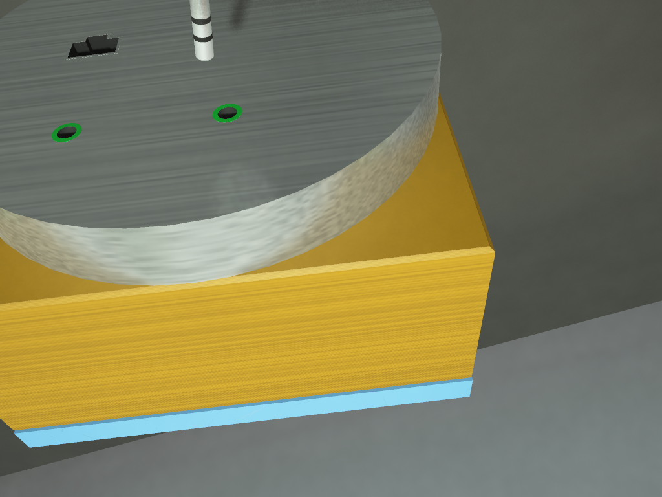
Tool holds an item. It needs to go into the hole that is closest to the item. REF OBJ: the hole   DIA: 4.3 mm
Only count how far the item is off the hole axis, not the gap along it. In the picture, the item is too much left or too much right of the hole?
Too much left

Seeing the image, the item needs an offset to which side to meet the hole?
The right

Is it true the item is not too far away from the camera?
Yes

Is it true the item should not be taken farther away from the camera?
No

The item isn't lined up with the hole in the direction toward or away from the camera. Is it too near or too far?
Too near

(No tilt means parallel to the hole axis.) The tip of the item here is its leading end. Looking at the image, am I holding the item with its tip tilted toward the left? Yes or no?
Yes

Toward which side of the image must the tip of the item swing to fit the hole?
Right
